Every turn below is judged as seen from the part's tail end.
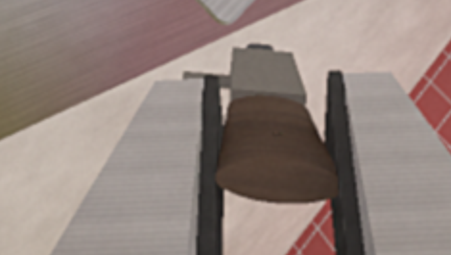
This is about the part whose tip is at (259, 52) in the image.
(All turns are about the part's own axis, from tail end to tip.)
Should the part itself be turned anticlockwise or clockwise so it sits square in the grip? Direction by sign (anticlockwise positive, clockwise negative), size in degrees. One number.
7
